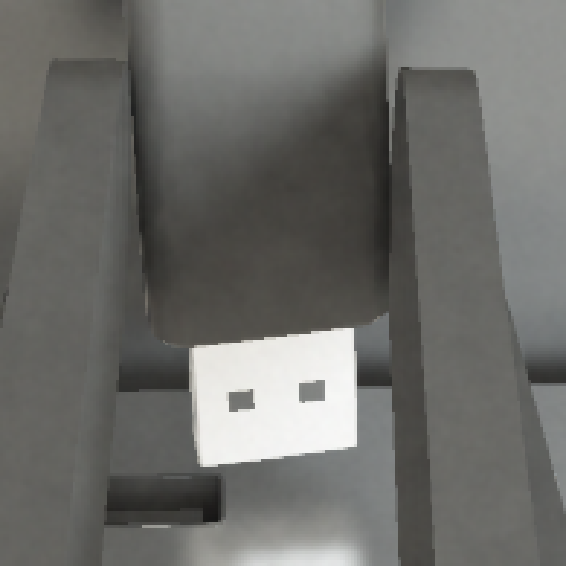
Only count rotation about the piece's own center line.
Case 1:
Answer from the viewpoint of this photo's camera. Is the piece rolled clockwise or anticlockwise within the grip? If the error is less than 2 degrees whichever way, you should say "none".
Anticlockwise

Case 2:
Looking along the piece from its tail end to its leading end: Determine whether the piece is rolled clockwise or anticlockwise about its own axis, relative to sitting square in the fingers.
Anticlockwise
